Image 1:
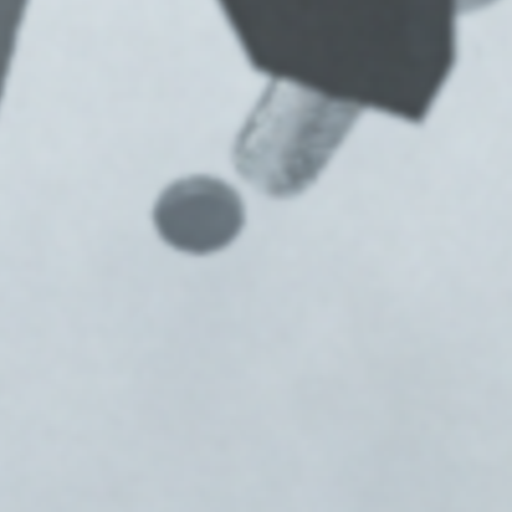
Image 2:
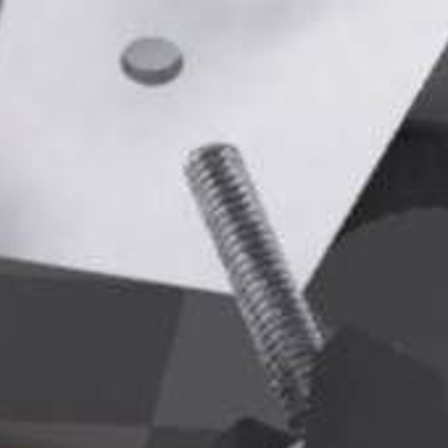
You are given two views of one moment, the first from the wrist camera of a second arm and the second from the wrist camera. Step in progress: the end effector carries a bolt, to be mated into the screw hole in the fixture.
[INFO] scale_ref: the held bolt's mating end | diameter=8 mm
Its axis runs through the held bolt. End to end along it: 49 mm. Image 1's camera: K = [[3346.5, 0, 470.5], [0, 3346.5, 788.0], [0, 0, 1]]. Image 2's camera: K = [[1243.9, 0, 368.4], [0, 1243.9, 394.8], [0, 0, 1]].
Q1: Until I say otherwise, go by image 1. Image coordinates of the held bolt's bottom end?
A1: [275, 158]

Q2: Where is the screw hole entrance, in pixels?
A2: [199, 214]

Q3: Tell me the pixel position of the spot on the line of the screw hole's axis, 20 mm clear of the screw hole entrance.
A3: [189, 85]

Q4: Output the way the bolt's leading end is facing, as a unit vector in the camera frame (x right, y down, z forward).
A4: [-0.32, 0.23, 0.92]

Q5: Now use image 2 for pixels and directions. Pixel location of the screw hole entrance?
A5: [152, 61]

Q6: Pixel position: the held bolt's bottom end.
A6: [210, 158]

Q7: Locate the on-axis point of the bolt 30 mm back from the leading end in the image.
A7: [293, 355]

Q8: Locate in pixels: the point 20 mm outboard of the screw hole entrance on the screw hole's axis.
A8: [160, 170]

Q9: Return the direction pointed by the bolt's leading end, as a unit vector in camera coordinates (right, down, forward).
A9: [-0.38, -0.86, 0.34]

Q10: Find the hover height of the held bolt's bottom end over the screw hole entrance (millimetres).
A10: 14.1 mm

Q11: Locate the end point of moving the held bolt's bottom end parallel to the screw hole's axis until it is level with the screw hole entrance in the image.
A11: [202, 85]

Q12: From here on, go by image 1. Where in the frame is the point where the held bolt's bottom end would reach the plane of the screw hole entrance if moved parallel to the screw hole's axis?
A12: [278, 246]

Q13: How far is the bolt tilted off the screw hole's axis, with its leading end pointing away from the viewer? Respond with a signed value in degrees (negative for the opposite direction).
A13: 9

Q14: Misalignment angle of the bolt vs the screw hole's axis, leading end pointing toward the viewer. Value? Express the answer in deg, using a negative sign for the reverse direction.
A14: -9

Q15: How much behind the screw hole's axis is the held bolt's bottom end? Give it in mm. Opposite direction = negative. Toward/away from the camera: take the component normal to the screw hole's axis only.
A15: -3.7

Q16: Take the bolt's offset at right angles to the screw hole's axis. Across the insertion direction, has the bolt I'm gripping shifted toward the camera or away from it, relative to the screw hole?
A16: It has shifted toward the camera.

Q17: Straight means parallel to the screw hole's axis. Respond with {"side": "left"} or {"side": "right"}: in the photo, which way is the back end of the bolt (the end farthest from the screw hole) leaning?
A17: {"side": "right"}

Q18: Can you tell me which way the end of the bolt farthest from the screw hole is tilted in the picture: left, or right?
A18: Right

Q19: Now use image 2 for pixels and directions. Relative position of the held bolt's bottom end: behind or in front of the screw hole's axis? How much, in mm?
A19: behind, 4.4 mm

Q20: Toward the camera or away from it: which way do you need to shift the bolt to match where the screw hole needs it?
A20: Toward
